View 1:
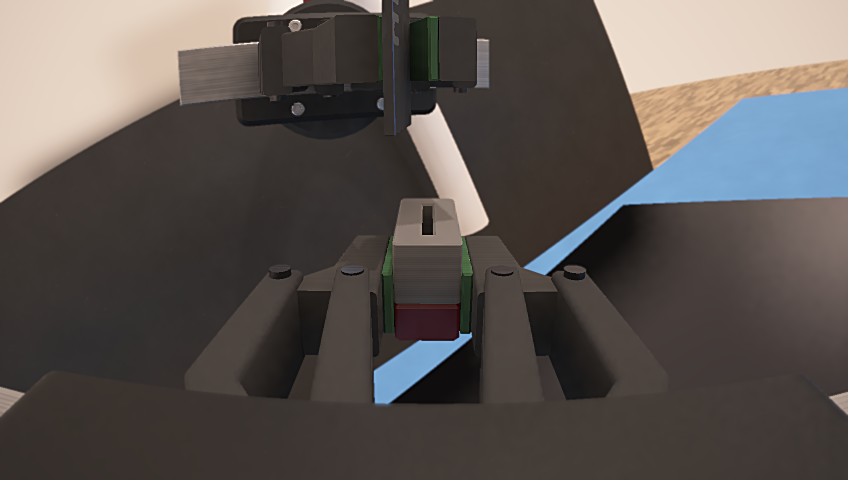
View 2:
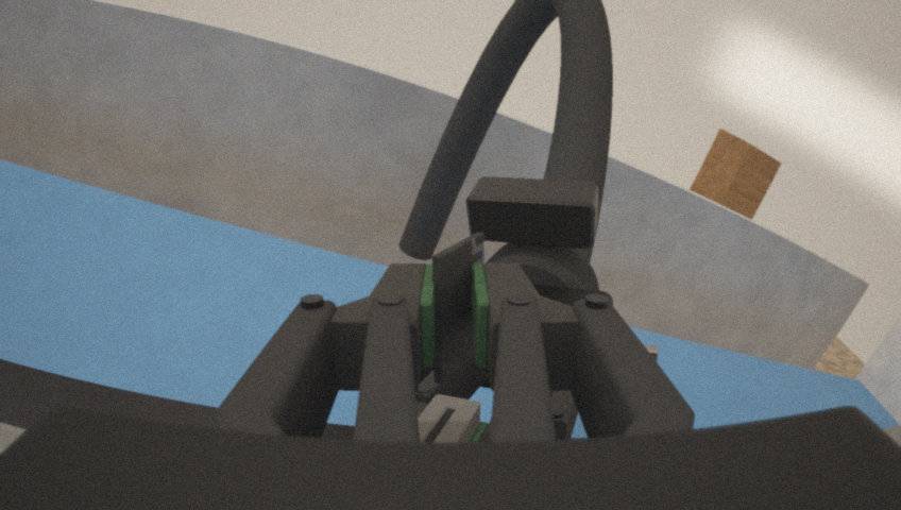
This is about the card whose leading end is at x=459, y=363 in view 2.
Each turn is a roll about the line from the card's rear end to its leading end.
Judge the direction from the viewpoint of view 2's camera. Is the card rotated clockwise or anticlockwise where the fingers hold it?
Clockwise
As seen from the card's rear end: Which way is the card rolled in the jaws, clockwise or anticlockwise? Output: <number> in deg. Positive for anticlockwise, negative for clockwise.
-26
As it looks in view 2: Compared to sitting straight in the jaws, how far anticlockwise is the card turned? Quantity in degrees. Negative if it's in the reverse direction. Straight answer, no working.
-26
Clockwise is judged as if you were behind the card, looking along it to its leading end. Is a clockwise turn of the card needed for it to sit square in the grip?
No
